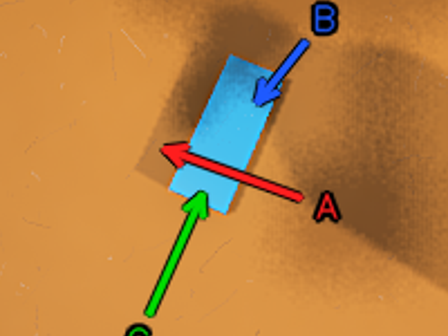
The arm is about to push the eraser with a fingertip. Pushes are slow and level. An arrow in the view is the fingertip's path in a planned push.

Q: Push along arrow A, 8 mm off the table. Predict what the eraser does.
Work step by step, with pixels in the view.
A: The push goes from (299, 197) to (166, 149).
In the view, it goes mostly left.
The center of mass is at (227, 134).
The push's line passes below the center of mass.
Pushing left, below the center of mass, turns it clockwise.
Answer: It slides, and turns clockwise by about 60° (seen from above).
